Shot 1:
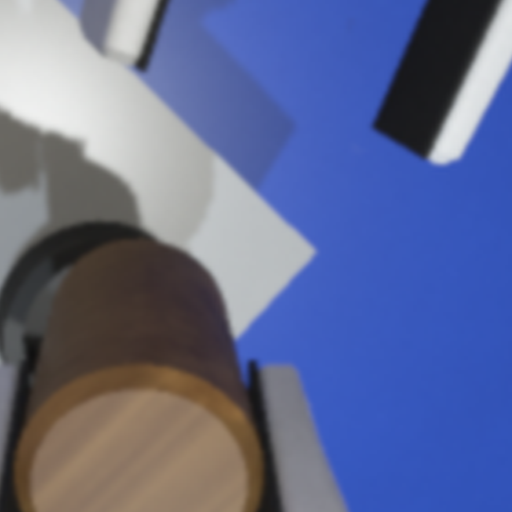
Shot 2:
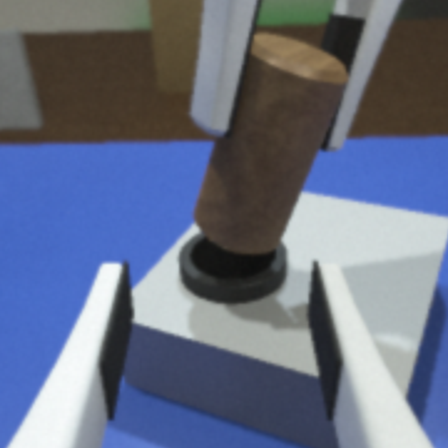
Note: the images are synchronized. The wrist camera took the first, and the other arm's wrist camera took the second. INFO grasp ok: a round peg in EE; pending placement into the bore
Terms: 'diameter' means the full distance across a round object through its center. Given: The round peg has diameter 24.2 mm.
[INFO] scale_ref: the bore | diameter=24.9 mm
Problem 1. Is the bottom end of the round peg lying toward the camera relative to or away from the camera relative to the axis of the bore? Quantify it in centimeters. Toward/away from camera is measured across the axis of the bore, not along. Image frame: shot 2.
toward, 0.75 cm

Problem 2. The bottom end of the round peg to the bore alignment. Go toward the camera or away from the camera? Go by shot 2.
away

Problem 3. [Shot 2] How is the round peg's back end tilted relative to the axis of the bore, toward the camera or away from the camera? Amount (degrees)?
away, 1°

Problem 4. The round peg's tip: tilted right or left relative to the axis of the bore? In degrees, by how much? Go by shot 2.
left, 19°
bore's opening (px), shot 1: (103,333)
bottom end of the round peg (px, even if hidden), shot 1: (138,320)
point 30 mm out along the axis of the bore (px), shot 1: (170,431)
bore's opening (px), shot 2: (232,253)
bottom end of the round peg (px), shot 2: (235,230)
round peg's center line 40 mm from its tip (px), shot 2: (288,82)
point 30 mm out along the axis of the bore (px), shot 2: (229,156)
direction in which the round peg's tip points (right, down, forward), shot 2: [-0.28, 0.78, 0.57]
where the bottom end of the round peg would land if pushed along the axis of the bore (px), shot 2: (236,268)
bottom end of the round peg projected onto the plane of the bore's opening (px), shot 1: (113,286)

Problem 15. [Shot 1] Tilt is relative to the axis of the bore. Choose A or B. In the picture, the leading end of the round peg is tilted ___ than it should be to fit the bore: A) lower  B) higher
A

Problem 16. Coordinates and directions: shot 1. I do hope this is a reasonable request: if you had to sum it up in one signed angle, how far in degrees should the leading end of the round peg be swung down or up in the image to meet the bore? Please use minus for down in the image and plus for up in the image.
+5°

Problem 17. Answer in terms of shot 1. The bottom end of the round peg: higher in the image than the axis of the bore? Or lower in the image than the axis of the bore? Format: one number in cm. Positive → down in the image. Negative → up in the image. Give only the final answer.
-0.74
